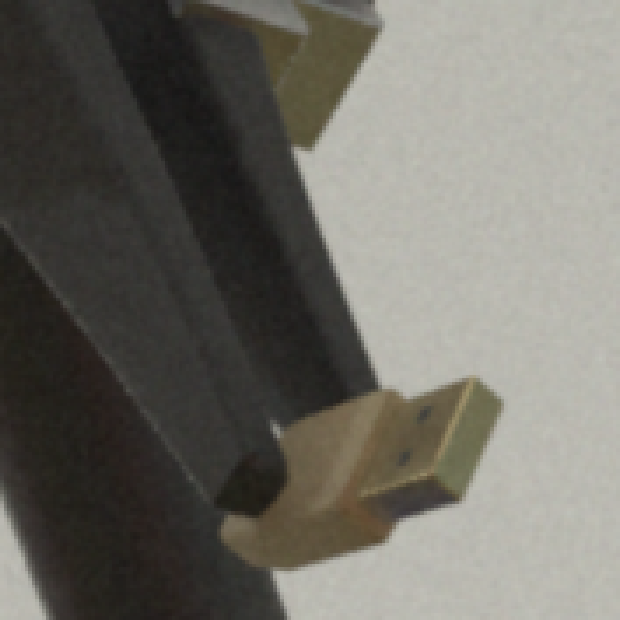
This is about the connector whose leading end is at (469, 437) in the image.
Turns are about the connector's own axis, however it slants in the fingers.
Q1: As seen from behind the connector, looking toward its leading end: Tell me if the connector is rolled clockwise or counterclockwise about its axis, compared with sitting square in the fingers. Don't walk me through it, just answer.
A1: counterclockwise
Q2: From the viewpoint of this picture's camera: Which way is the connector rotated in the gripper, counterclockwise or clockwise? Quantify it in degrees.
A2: 30 degrees clockwise
